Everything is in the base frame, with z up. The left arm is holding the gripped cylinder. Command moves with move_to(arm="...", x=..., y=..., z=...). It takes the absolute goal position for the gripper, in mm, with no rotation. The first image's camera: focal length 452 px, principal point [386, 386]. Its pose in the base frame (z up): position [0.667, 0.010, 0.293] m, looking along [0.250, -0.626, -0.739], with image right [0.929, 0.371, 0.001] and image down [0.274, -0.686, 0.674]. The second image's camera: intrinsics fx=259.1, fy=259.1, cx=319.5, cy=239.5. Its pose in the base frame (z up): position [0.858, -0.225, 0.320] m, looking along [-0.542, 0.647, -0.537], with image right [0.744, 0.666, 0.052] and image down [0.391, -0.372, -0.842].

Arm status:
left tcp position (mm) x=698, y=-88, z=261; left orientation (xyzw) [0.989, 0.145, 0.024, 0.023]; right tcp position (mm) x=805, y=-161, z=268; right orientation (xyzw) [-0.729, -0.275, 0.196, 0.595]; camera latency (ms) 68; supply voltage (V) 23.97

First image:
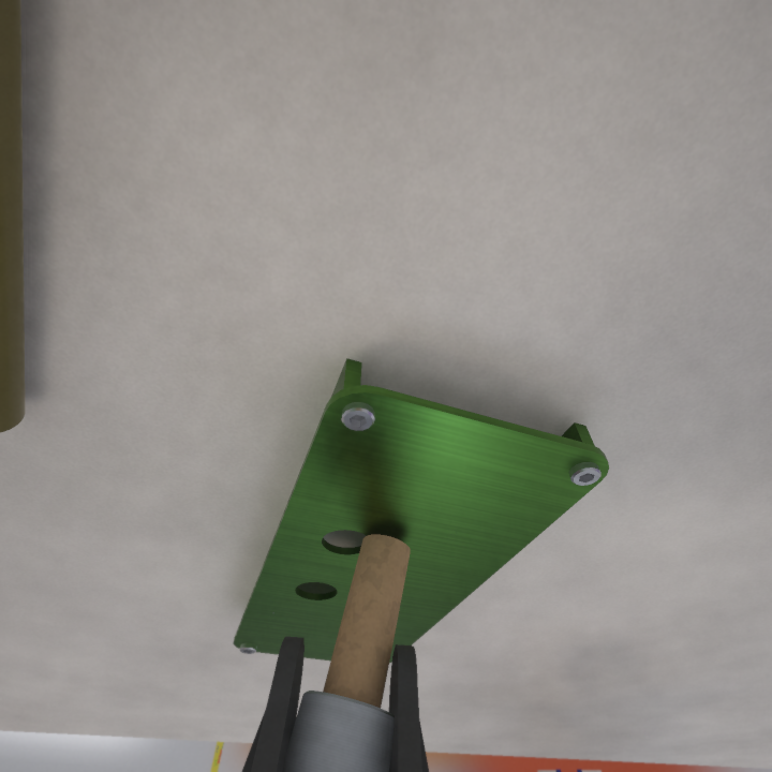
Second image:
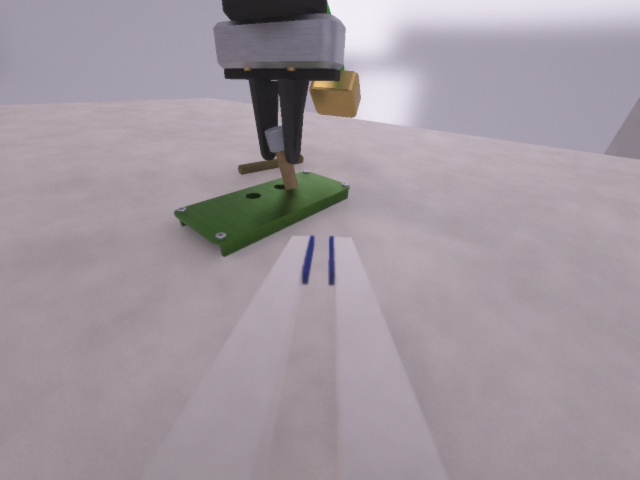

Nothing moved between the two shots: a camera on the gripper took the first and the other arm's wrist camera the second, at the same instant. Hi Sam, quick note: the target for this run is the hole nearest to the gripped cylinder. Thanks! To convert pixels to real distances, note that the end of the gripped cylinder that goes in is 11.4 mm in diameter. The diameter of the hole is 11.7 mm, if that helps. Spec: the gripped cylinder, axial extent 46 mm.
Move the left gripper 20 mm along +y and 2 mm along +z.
move_to(arm="left", x=698, y=-68, z=263)
